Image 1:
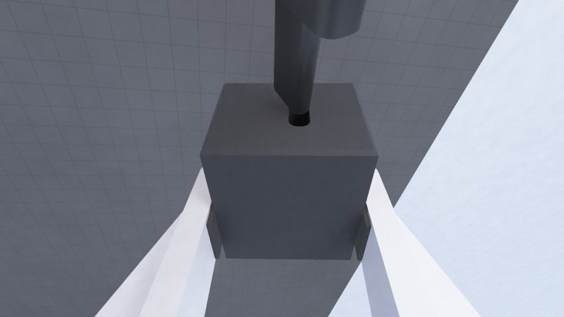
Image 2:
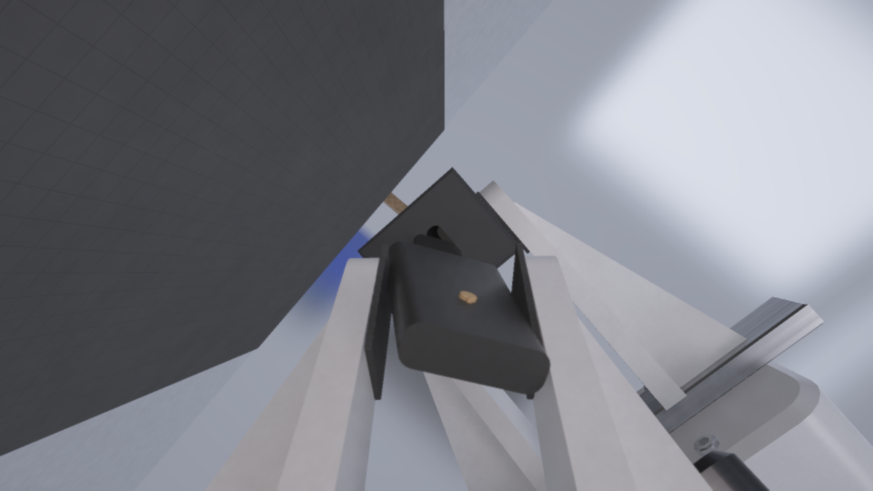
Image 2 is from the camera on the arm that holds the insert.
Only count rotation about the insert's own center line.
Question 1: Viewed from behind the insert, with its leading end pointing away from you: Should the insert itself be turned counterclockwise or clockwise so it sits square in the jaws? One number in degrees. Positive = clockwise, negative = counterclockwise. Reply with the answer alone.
-18
